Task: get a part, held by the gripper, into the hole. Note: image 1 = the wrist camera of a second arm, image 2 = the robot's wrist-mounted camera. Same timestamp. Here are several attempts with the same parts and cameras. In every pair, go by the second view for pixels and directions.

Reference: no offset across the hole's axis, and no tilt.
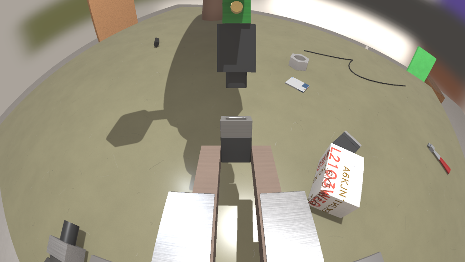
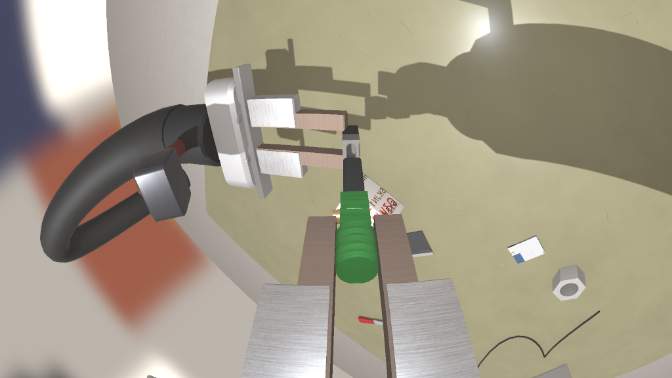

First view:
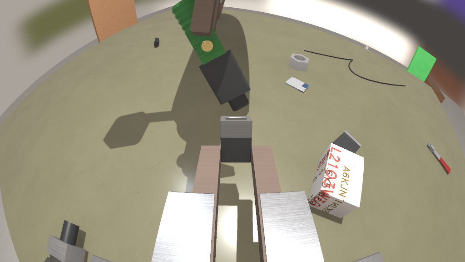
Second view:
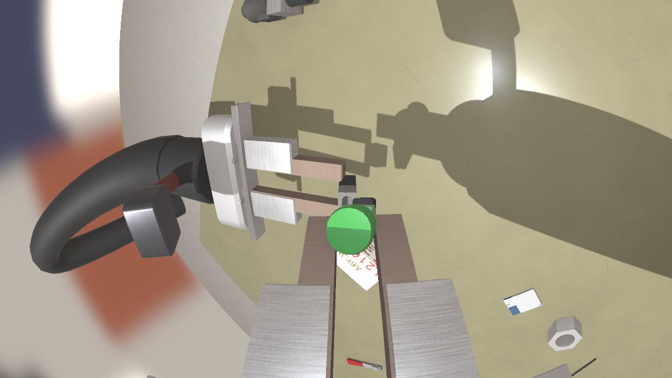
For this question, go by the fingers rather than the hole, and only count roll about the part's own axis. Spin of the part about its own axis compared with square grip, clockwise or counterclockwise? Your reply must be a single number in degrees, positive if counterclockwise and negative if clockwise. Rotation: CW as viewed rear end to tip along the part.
-3
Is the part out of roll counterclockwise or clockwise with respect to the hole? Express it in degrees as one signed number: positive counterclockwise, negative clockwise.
3
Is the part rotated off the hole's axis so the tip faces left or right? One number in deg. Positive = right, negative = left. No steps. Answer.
8
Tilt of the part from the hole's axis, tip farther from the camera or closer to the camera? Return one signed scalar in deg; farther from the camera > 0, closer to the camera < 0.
28
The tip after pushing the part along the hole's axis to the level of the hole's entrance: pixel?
[368, 211]

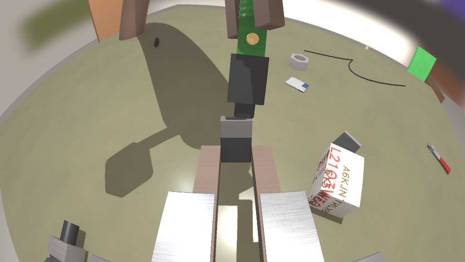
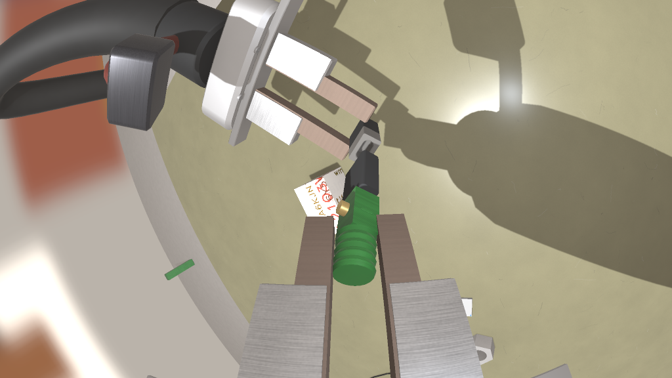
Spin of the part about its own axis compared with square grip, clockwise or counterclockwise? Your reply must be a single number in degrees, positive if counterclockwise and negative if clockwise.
-30
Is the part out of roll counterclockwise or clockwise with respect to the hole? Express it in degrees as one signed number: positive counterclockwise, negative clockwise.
-1
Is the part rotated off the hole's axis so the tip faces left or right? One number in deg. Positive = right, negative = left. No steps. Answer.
3
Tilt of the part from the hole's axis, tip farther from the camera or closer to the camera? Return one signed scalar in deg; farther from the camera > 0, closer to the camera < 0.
-4
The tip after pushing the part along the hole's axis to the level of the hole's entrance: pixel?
[362, 157]
